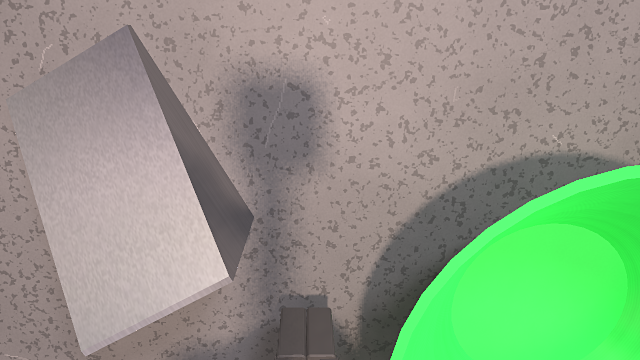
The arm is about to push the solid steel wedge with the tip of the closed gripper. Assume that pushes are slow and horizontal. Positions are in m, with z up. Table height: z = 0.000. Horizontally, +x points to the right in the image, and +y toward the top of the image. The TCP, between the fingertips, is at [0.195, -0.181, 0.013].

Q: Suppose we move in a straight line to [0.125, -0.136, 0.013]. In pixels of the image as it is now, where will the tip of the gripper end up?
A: [107, 227]

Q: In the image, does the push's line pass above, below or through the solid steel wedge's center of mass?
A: Below it

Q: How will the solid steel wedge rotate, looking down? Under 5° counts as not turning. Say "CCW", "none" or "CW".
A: CW
